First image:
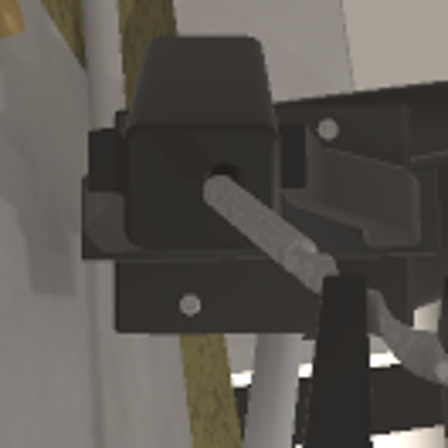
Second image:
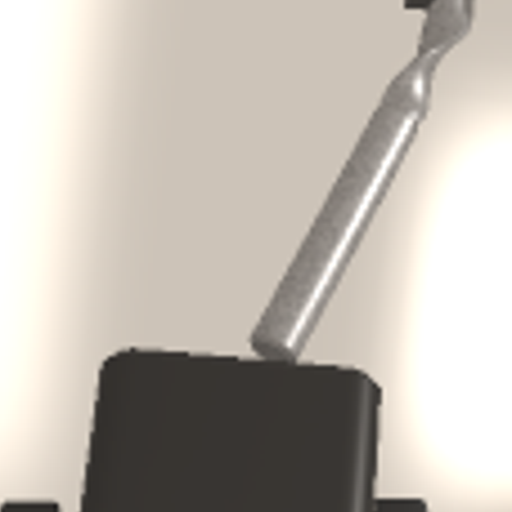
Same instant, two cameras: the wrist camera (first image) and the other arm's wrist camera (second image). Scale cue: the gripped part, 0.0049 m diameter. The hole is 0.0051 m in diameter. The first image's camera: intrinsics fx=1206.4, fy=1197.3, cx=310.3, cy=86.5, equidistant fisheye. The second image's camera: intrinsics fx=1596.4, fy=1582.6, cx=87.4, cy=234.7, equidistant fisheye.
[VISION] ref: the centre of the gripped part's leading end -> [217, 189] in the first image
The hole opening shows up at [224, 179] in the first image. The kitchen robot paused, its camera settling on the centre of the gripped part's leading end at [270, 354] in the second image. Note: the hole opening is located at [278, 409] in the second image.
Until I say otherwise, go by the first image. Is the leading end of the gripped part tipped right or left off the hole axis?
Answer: Left
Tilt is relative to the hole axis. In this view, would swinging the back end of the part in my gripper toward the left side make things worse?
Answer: No
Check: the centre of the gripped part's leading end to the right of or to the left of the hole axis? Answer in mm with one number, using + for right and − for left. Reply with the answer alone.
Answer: -1.1
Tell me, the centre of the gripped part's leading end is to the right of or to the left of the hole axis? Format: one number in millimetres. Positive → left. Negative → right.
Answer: +1.1
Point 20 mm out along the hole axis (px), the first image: [225, 225]
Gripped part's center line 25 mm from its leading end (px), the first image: [288, 247]
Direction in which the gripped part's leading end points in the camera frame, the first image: [-0.44, -0.23, 0.87]
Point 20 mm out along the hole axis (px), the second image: [294, 218]
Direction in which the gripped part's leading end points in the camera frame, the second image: [-0.49, 0.78, -0.40]
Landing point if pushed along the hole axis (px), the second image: [265, 409]
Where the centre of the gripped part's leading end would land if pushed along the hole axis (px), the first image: [216, 177]
